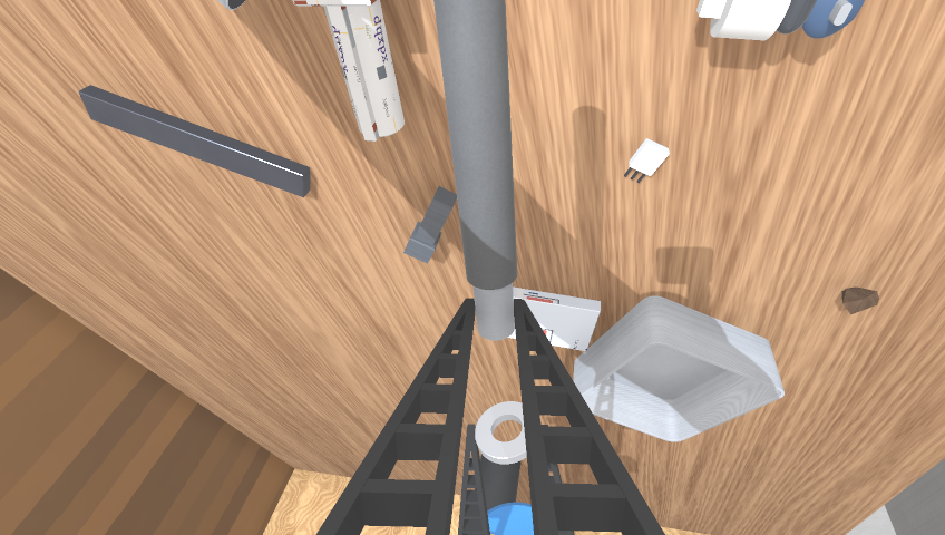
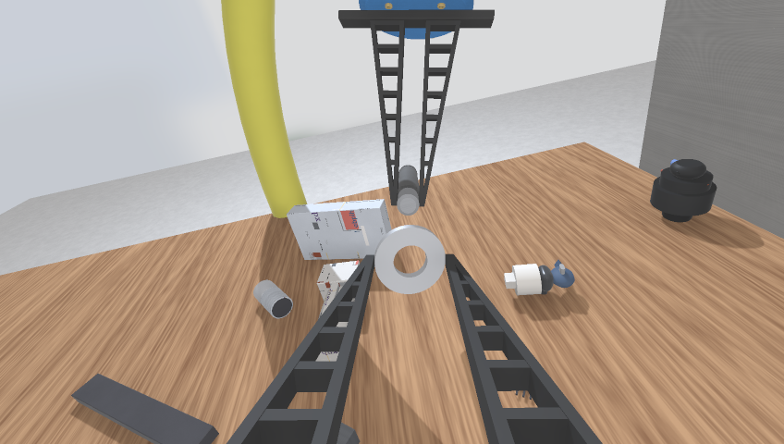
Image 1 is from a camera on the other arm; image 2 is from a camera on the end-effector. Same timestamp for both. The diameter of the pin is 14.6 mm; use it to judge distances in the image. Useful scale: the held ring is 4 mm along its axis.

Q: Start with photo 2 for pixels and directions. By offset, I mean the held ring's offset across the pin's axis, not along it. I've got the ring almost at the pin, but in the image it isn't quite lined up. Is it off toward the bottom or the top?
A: bottom

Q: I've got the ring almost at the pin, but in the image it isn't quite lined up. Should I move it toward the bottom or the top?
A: top

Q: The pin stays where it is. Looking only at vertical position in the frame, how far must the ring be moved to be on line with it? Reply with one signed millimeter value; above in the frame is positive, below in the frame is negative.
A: +8.1 mm

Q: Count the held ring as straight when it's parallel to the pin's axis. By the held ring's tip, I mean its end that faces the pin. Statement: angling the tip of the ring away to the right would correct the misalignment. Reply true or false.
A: true

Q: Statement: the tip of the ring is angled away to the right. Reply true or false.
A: false
